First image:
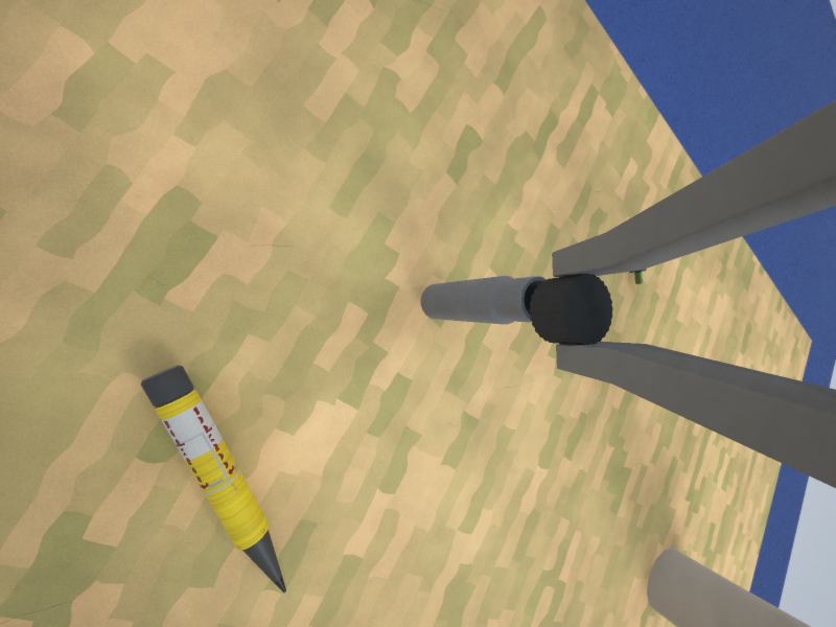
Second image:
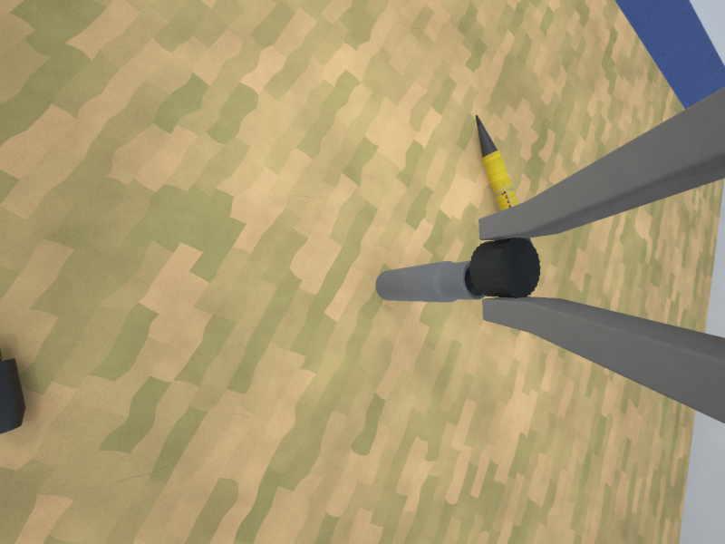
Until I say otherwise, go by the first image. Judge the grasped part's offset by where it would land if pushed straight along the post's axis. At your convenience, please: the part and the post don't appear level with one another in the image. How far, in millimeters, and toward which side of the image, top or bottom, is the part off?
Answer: Toward the bottom, 4.4 mm
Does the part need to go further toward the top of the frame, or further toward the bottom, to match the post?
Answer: Further toward the top
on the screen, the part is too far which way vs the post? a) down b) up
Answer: a
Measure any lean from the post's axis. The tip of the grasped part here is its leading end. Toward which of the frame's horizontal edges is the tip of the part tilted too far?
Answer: Toward the bottom edge
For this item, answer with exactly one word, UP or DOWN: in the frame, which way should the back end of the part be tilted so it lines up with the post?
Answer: DOWN
